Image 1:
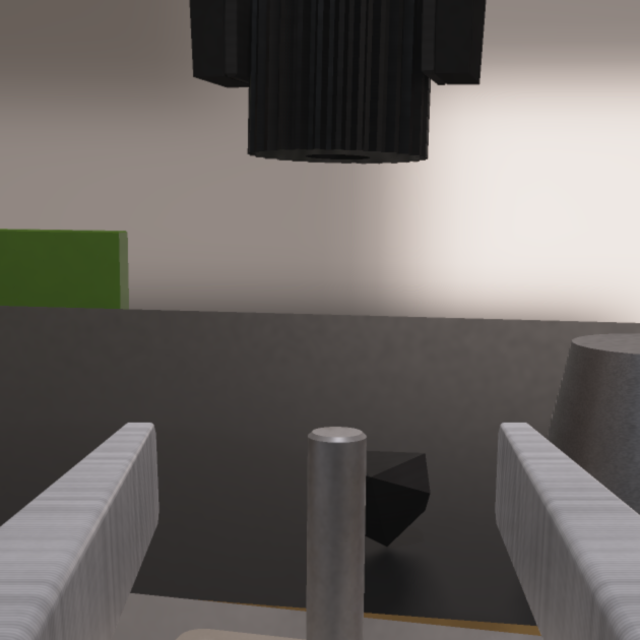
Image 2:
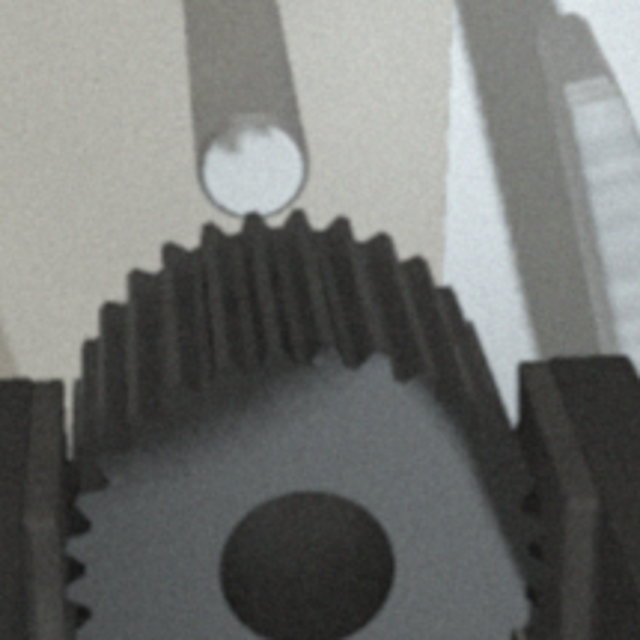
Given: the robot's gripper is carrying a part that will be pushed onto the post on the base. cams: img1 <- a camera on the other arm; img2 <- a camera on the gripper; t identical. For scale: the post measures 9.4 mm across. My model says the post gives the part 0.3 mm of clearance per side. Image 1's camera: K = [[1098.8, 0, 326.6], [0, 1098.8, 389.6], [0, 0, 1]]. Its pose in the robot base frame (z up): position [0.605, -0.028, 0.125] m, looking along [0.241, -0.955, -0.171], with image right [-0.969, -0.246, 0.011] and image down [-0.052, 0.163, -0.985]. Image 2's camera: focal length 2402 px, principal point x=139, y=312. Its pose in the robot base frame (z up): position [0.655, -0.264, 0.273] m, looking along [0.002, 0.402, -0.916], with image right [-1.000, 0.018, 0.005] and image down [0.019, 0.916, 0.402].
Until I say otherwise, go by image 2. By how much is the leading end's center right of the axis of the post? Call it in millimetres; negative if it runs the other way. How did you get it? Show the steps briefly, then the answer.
Leading end at x=280, y=406, post at x=253, y=169
Gap along the axis ≈ 43.0 mm
Pushed straight on, it lands at x=249, y=177
Its miss has a component of 4.7 px left
Scale that way ≈ 12.2 px/mm
Offset = 4.7 / 12.2 = 0.4 mm
Final answer: -0.4

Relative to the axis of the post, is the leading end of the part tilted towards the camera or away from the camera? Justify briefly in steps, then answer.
Leading end at x=280, y=406
20 mm back along its center line: x=302, y=544
If it were straight, that would be at x=300, y=556
The difference has a component of 12.2 px towards the camera
At about 15.07 px/mm, that's 12.2 / 15.07 = 0.8 mm
Its back end leans asin(0.8 / 20) = 2° that way, so its leading end points away from the camera
Final answer: Away
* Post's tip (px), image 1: x=337, y=431
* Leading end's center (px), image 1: x=337, y=157
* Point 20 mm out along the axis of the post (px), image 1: x=338, y=307
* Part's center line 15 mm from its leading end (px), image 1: x=340, y=55
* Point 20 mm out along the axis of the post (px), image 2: x=266, y=263
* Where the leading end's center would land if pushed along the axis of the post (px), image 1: x=334, y=432
